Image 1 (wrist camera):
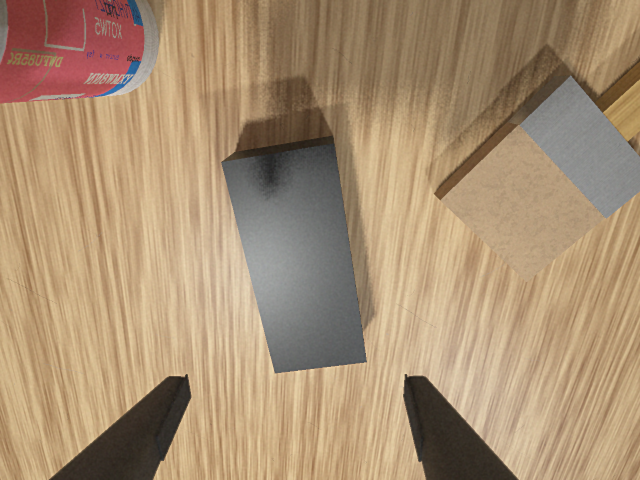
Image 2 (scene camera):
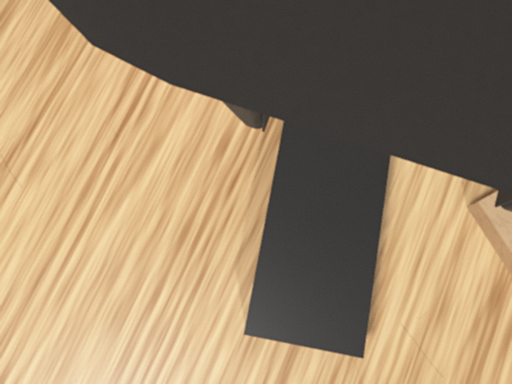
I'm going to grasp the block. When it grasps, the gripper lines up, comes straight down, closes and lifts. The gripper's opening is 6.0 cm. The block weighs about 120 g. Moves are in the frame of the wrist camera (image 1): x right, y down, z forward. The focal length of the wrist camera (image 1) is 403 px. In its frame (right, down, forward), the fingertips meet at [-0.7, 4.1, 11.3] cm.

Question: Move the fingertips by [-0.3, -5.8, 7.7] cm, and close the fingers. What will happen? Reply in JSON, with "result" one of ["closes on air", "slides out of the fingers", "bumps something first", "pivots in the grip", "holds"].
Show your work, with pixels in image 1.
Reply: Open fingertips: [236, 204] and [363, 203]
Their height above the table: 1.0 cm
Way in: clear.
The fingers overlap it by 1.6 cm from their tips.
Width at the pads: 4.8 cm
Once gripped, the pads press on it about 5° from head-on.
Weight: about 120 g
Center of mass: [302, 260], 2.8 cm horizontally from the middle of where it's gripped
The pads can hold that.
Answer: {"result": "holds"}

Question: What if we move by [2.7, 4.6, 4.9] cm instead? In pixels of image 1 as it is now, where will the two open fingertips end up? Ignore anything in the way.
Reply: [296, 455] and [446, 456]

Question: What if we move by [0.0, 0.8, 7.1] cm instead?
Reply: [239, 347] and [371, 346]

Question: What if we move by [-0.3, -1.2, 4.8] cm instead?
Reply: [220, 311] and [370, 310]

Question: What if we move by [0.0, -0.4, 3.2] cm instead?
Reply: [218, 343] and [385, 343]

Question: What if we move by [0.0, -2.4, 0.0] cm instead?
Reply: [189, 299] and [403, 297]

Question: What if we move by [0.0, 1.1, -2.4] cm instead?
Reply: [156, 472] and [428, 473]
